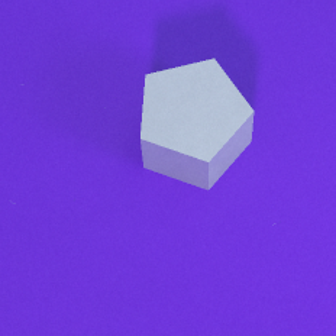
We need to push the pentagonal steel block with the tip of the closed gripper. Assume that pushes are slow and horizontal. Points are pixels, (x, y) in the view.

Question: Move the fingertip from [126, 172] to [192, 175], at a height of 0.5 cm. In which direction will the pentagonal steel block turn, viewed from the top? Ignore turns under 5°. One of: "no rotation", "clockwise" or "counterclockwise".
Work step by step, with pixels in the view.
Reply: In the view, it goes mostly right.
The center of mass is at [192, 124]. Projected to the push's height, it's at [193, 135].
The push's line passes below the center of mass.
Pushing right, below the center of mass, turns it counterclockwise.
Answer: counterclockwise
